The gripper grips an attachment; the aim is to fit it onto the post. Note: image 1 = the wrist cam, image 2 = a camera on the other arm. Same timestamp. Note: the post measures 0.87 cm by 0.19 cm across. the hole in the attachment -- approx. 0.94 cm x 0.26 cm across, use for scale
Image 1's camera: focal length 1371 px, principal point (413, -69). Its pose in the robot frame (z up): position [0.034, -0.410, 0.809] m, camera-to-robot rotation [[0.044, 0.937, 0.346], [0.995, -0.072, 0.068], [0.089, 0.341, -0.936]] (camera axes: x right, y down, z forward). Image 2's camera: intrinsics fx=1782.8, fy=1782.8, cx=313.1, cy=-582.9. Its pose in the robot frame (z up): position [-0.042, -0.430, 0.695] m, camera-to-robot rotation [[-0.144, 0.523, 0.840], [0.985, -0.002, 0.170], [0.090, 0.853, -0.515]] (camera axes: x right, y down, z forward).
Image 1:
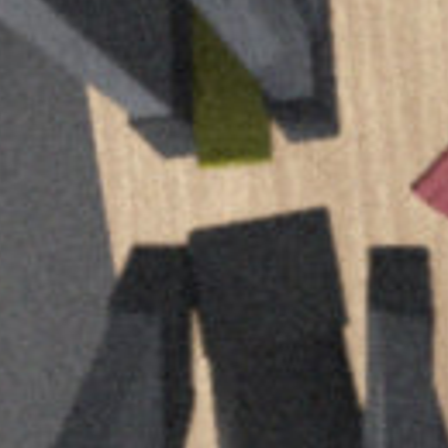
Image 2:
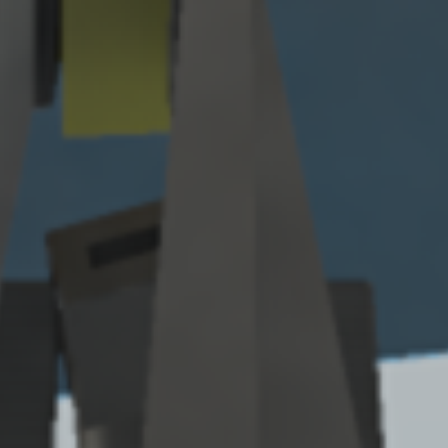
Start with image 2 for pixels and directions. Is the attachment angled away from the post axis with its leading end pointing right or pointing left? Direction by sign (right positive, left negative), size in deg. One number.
-6

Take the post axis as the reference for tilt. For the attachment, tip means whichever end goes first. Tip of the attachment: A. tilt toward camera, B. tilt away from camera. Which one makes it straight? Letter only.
B

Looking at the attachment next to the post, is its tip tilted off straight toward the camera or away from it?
Its tip is tilted off toward the camera.

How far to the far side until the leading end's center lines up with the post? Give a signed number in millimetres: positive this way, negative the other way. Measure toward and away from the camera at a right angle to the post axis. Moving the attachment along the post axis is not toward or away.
+3.1

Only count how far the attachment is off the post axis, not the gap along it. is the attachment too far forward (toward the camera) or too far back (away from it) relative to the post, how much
too far forward, 3.1 mm

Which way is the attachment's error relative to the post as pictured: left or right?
Right

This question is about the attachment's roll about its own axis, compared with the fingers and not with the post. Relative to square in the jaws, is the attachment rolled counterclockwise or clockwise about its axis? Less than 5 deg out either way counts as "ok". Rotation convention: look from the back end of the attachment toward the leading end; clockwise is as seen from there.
clockwise

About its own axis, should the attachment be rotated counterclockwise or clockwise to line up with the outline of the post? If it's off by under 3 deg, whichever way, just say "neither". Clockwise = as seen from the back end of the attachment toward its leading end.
counterclockwise

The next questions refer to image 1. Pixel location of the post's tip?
(235, 164)

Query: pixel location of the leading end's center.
(255, 222)

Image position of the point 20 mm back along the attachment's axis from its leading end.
(287, 410)

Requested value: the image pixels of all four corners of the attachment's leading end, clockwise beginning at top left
(187, 228), (329, 203), (319, 216), (184, 241)

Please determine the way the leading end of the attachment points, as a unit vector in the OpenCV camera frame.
[-0.20, -0.92, 0.32]

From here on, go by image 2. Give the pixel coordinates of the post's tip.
(115, 128)

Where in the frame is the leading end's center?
(145, 240)

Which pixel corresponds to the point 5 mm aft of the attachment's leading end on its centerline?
(151, 288)

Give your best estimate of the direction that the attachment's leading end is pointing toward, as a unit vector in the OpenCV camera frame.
[-0.06, -0.94, -0.34]

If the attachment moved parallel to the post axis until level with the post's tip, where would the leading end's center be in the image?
(147, 149)

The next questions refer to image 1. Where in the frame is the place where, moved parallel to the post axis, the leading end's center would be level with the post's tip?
(252, 152)

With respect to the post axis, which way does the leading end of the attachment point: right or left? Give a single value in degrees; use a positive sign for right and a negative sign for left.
-7

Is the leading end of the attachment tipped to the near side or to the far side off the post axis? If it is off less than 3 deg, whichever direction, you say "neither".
near side

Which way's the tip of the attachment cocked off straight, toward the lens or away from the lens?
Toward

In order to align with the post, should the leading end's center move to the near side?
no

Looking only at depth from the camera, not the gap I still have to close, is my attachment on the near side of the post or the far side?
It's on the near side.
